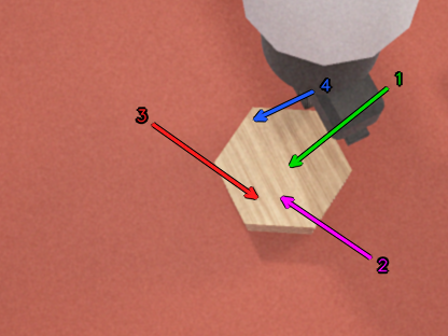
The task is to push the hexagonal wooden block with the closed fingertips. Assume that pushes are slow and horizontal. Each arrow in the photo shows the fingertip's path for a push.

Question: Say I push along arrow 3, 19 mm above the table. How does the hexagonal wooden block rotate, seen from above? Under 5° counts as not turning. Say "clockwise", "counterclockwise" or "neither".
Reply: counterclockwise
